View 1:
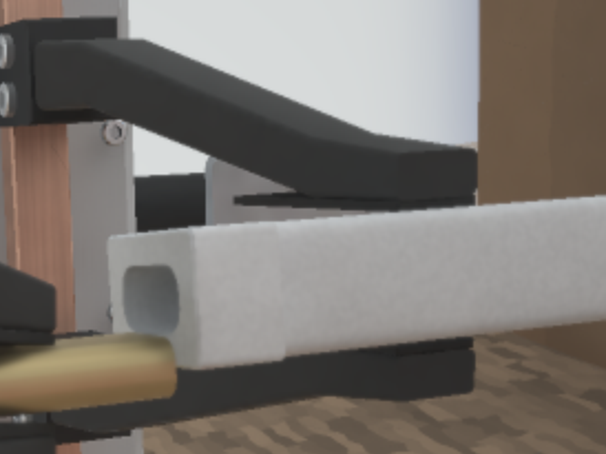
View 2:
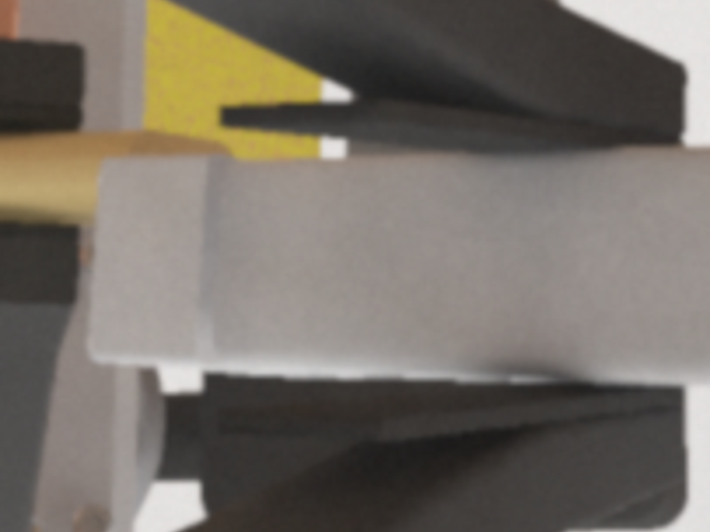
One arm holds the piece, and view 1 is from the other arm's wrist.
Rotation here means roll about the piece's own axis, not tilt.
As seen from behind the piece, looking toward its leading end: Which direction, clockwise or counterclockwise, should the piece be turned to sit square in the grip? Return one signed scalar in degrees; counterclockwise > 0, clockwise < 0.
5.1
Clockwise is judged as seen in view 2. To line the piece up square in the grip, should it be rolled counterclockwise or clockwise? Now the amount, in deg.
Counterclockwise, 5.1 degrees
